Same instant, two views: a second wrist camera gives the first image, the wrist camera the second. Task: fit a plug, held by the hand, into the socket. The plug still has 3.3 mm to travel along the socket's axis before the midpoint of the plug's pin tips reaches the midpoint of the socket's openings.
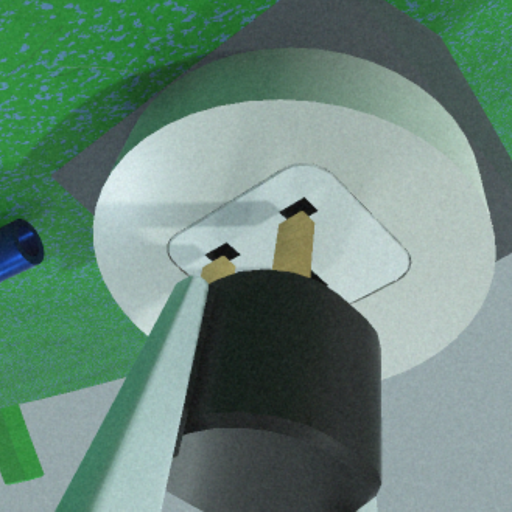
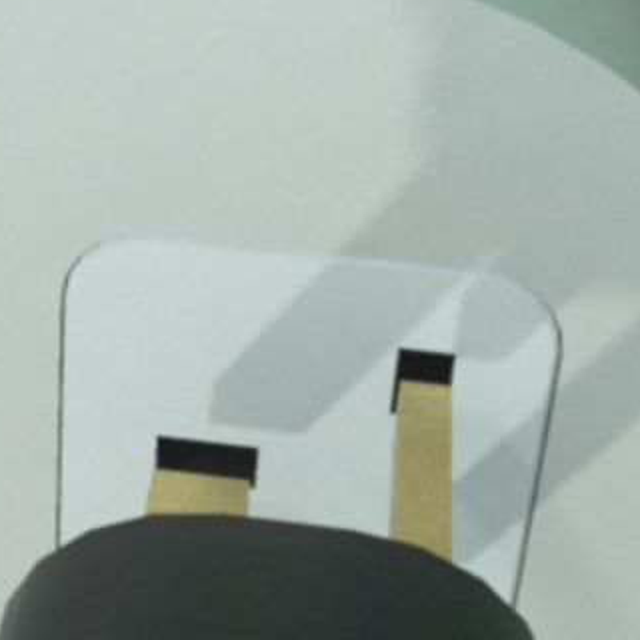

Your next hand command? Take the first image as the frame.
It's lined up and straight, so push it straight in.
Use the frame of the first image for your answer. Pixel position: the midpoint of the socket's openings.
(287, 259)
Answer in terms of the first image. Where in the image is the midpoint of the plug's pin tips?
(285, 270)
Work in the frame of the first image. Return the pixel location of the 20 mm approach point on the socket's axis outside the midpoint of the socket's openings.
(278, 327)
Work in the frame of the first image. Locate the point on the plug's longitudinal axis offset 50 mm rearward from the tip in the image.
(259, 470)
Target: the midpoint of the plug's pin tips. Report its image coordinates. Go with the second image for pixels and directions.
(291, 500)
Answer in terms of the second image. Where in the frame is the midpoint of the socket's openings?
(295, 472)
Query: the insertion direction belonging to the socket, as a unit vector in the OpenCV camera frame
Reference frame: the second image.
[0.09, -0.44, 0.90]
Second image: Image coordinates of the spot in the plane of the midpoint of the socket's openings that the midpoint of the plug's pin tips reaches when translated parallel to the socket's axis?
(295, 471)
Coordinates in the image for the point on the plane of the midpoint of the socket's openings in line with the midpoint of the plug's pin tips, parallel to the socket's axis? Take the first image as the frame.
(287, 260)
